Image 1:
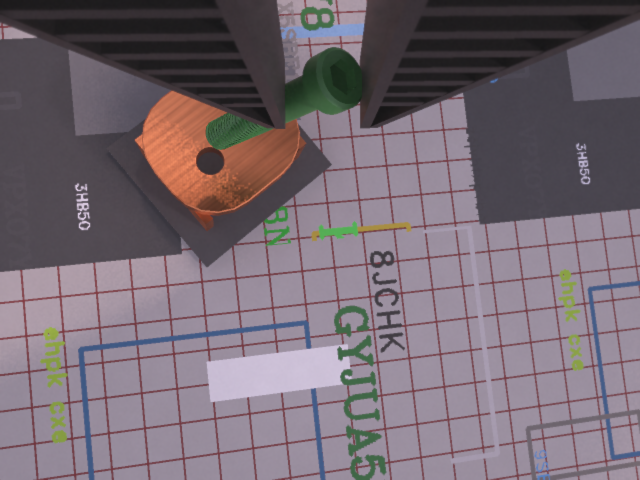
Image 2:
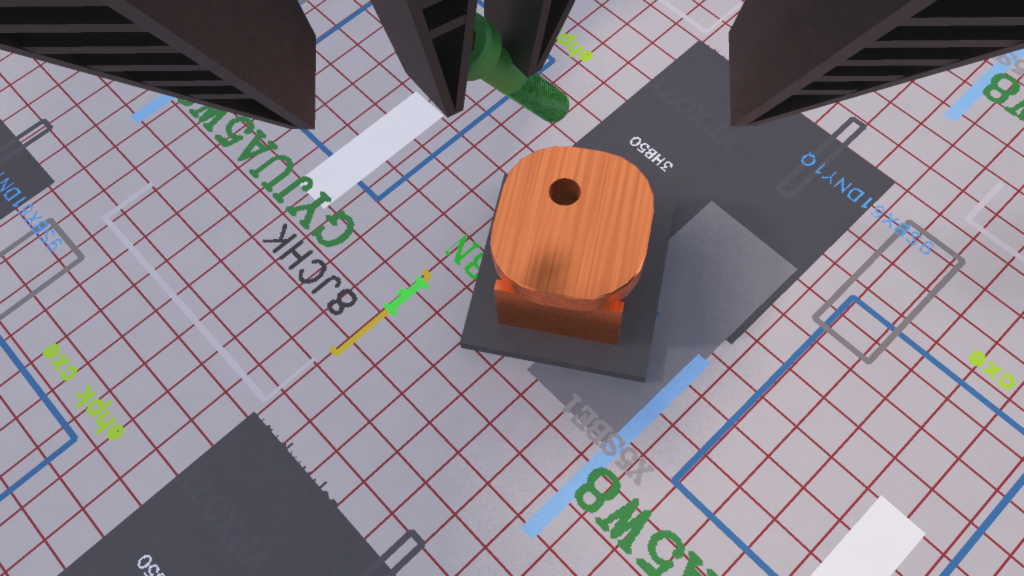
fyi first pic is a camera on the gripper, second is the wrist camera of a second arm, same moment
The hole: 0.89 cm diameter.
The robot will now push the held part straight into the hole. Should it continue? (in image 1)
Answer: Not yet. Swing the held part's back end 30° left and 2° down in the image, pivoting on its lower end. Move the held part 2.6 mm left and 1.3 mm up in the image. Then guide it straight in.
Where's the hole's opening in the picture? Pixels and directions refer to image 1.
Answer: (210, 161)
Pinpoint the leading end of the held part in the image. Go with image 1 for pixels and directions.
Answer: (218, 135)
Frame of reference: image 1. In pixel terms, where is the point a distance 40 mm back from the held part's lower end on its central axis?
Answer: (315, 90)
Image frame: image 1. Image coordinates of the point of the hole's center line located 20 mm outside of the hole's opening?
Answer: (209, 146)
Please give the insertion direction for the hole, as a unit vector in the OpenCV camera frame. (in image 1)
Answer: [-0.15, 0.08, 0.99]
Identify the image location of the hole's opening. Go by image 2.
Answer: (564, 191)
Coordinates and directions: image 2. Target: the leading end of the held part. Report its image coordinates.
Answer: (554, 106)
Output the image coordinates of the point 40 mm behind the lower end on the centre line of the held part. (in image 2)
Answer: (480, 55)
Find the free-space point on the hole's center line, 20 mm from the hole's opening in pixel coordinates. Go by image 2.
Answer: (565, 150)
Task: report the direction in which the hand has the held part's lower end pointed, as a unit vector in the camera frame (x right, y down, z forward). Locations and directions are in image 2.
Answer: [0.40, 0.08, 0.91]
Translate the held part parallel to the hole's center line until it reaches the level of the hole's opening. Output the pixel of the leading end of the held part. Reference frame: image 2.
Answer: (554, 193)
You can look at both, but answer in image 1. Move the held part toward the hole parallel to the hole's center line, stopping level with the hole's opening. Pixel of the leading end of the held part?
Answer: (218, 165)
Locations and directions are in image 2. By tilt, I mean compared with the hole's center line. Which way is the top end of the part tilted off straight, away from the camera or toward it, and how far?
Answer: Toward the camera, 22 degrees
